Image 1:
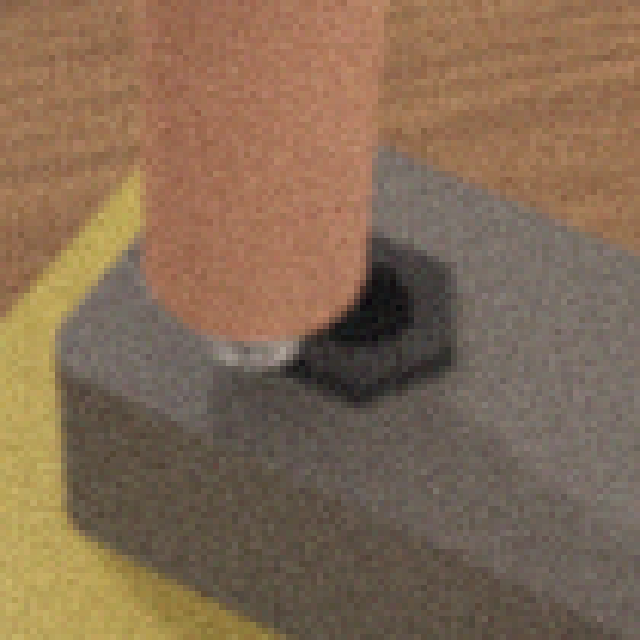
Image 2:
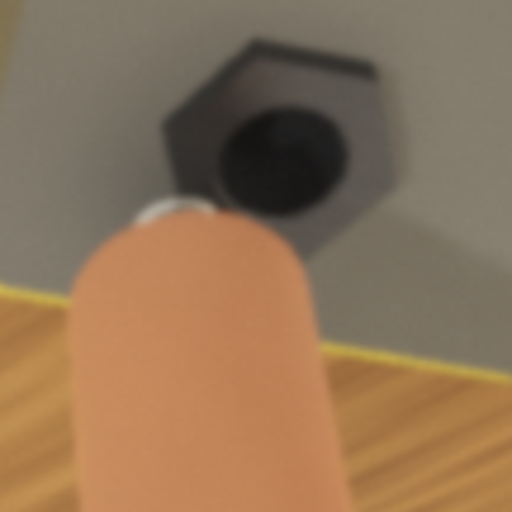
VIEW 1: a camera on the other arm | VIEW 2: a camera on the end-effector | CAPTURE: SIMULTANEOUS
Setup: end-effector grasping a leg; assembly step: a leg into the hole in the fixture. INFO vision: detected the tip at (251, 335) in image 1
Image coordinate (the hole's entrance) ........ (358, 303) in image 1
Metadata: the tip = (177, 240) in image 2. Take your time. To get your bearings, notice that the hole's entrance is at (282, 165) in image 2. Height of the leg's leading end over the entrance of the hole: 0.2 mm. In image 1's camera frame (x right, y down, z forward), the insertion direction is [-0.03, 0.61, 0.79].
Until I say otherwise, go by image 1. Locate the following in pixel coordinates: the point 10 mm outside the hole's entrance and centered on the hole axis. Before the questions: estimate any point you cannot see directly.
(364, 234)
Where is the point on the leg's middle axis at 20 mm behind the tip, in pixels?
(255, 193)
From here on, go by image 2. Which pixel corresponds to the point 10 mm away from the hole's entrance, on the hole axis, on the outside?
(295, 230)
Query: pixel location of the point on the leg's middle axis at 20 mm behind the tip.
(195, 376)
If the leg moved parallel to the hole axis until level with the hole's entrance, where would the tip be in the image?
(177, 239)
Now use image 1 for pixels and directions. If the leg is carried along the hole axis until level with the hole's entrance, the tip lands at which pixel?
(251, 336)
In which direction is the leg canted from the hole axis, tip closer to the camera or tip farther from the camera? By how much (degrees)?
0°
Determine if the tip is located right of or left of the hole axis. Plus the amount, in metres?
0.0106 m left
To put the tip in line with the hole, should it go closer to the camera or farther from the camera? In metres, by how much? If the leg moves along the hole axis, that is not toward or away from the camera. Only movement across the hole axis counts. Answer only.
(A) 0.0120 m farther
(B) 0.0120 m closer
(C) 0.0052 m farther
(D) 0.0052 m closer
C
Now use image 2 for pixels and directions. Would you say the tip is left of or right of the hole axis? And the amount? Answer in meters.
0.0104 m left
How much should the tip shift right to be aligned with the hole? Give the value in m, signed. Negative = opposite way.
0.0104
